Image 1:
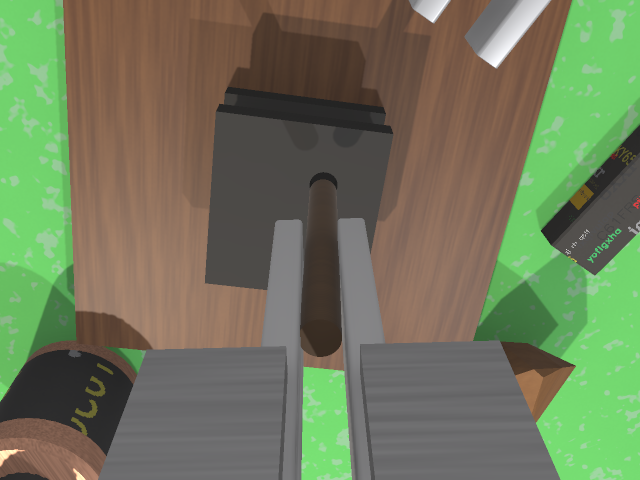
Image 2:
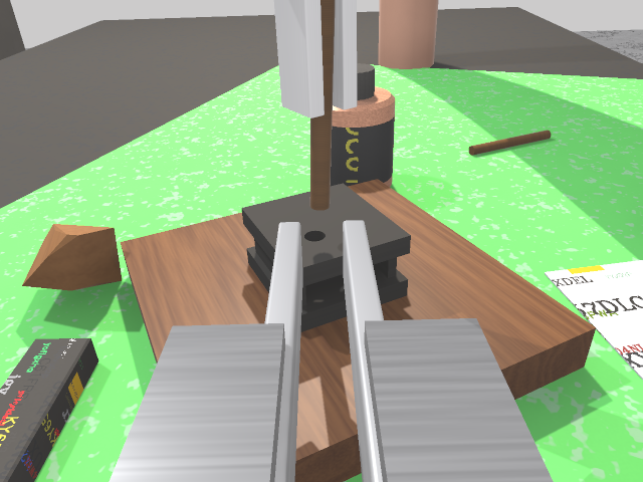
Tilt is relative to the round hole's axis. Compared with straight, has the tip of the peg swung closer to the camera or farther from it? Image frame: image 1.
farther
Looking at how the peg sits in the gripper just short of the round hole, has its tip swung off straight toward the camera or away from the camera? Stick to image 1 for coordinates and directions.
Its tip has swung 3° away from the camera.
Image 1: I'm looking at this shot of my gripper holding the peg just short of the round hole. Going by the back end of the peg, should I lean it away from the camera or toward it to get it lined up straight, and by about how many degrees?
Away from the camera, 3°
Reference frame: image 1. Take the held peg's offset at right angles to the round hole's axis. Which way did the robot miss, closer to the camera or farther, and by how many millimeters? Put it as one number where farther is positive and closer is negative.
-3 mm
